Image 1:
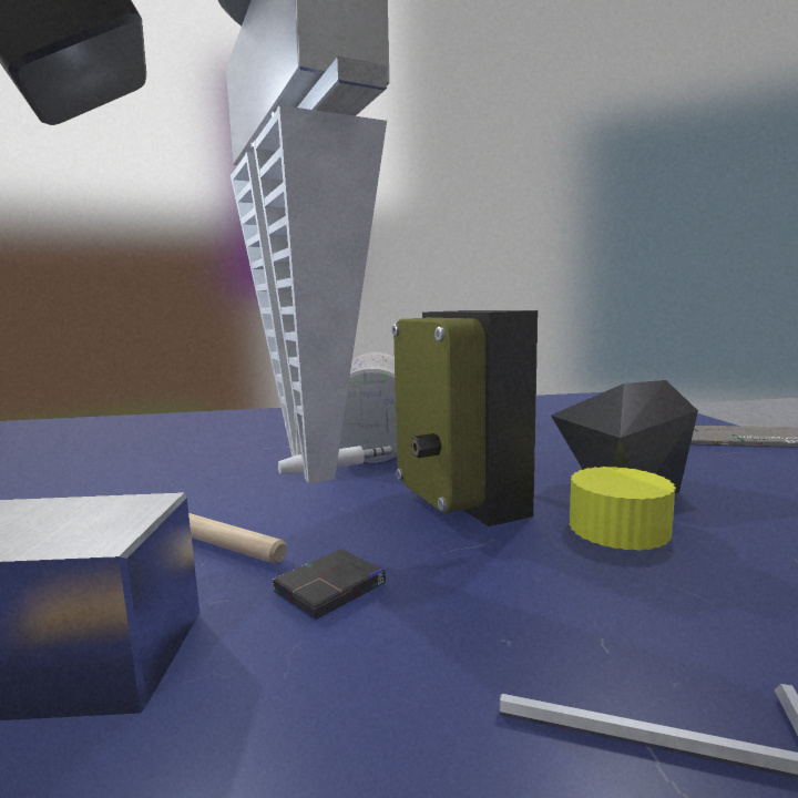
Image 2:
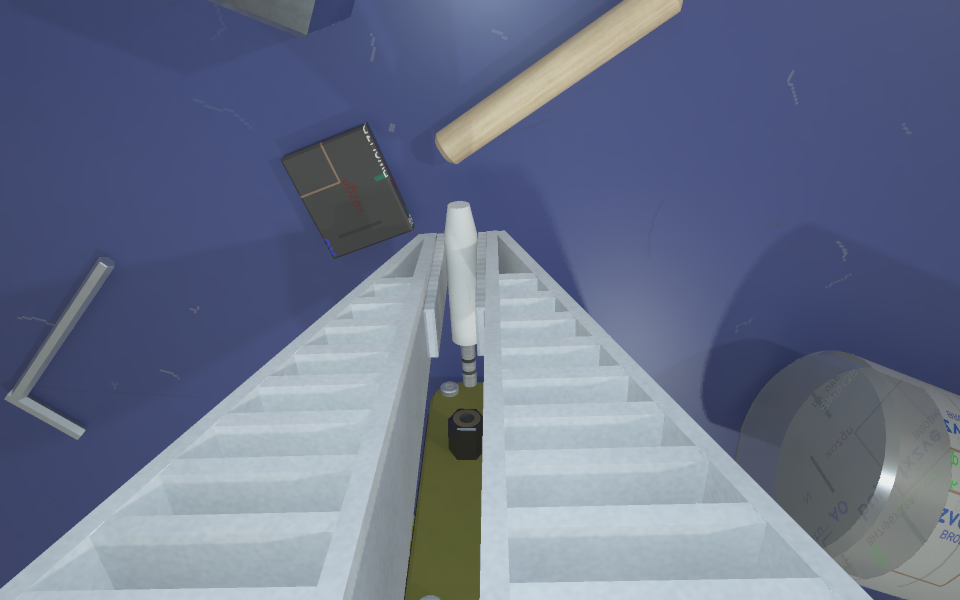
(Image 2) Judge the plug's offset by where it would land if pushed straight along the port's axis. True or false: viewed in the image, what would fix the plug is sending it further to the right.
False
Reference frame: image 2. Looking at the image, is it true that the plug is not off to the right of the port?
No
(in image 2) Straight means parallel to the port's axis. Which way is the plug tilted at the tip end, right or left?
Right
